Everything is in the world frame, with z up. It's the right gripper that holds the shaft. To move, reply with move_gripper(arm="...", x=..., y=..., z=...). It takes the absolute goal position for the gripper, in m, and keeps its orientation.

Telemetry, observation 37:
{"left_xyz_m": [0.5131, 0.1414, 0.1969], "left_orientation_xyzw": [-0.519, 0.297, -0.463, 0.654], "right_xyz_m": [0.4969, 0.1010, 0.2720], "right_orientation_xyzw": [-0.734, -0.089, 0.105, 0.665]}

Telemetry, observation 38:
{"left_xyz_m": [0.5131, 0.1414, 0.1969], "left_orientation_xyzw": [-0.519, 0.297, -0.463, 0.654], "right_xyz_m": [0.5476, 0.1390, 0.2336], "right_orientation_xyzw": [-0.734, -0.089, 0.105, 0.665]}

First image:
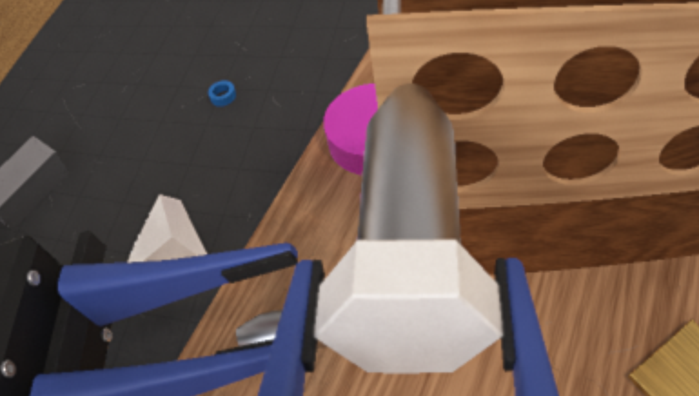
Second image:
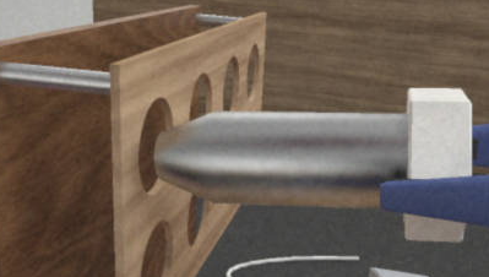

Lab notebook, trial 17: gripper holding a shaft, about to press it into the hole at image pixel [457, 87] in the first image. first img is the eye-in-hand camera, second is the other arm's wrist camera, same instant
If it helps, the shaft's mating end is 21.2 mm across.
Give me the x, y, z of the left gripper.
[0.5131, 0.1414, 0.1969]
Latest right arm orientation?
[-0.734, -0.089, 0.105, 0.665]
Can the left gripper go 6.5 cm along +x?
move_gripper(arm="left", x=0.5781, y=0.1414, z=0.1969)
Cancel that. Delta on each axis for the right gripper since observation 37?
[0.0507, 0.0380, -0.0384]
